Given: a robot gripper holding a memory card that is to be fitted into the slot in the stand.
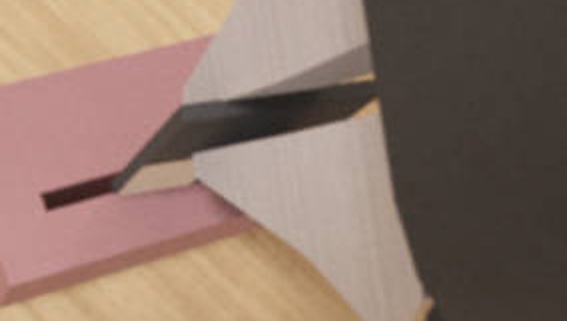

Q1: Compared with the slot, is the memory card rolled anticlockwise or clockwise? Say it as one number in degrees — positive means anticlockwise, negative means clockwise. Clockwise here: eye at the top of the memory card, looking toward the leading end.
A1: -6

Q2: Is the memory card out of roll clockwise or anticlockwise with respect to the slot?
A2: Clockwise

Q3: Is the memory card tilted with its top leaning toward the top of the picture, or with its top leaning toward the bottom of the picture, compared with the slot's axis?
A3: Down

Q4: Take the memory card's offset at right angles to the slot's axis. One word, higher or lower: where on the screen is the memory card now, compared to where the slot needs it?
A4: higher

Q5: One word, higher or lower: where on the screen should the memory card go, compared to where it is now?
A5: lower

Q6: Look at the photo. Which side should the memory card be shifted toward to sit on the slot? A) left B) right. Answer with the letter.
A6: A

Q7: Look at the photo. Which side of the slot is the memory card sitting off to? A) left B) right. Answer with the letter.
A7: B

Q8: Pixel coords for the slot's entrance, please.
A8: (131, 177)

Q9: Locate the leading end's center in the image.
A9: (198, 175)

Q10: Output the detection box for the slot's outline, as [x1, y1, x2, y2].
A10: [40, 145, 217, 211]

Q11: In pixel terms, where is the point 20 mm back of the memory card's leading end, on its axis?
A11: (248, 131)

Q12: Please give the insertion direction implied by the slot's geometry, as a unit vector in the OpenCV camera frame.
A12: [-0.27, 0.31, 0.91]

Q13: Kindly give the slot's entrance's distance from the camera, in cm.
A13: 15.9 cm

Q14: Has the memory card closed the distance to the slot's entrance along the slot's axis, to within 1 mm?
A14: Yes

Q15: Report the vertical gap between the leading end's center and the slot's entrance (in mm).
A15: 0.5

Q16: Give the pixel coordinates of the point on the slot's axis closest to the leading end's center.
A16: (132, 176)

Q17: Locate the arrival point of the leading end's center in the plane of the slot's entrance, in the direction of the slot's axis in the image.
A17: (197, 176)

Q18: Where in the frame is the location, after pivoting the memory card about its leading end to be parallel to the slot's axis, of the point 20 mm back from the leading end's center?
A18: (242, 124)

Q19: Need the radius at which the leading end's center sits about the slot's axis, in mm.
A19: 9.1
